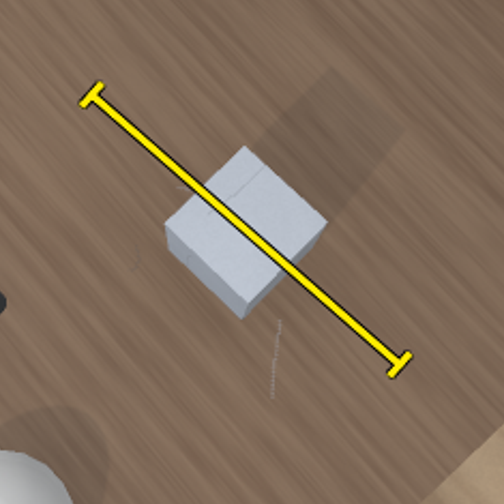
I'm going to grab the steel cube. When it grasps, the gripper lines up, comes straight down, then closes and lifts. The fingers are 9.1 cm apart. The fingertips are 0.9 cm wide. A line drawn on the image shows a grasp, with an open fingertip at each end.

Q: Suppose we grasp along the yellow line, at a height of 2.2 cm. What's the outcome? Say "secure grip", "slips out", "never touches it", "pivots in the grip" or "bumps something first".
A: secure grip
